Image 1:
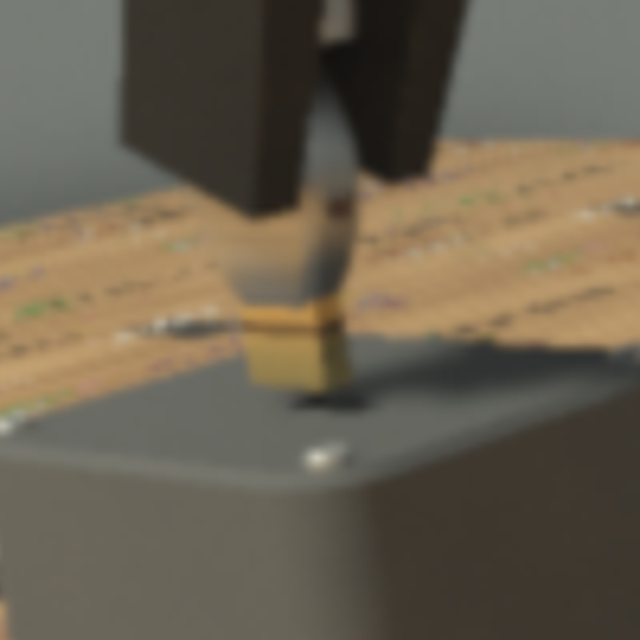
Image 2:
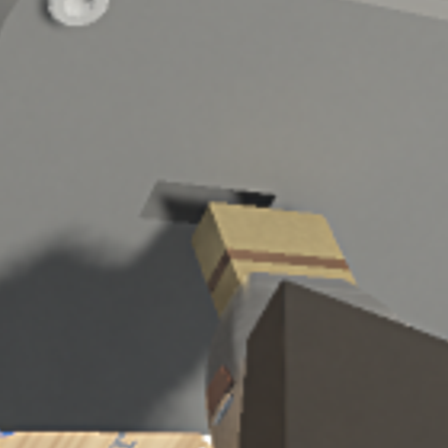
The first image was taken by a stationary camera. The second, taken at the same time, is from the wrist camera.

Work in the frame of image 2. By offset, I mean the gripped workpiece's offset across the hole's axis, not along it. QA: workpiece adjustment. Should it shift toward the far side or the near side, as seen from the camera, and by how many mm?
Near side, 2.1 mm
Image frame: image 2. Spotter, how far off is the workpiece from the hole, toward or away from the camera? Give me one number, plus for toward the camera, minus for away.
-2.1 mm
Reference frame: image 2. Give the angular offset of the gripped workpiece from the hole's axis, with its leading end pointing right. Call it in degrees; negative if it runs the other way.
0
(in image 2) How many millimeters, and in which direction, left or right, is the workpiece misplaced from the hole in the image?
3.2 mm, right
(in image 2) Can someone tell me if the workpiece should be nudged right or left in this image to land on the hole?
It should be nudged left.
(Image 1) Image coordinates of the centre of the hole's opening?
(333, 405)
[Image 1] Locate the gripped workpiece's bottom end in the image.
(302, 382)
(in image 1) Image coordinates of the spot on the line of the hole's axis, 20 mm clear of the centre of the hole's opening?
(306, 212)
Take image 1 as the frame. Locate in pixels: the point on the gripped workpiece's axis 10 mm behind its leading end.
(288, 287)
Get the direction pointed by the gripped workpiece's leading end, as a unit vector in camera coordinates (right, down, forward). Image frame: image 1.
[0.13, 0.97, 0.22]
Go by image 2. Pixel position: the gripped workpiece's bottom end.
(257, 224)
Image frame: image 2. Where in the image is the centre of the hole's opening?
(208, 206)
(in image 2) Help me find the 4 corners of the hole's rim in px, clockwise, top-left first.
(157, 180), (277, 194), (257, 230), (137, 217)
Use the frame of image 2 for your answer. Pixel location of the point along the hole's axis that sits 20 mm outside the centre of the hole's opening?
(281, 391)
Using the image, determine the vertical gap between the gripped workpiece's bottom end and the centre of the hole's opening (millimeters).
2.2 mm
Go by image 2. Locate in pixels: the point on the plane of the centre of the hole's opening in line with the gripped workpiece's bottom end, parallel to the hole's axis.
(249, 206)
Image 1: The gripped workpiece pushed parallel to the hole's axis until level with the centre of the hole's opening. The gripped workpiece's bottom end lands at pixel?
(305, 404)
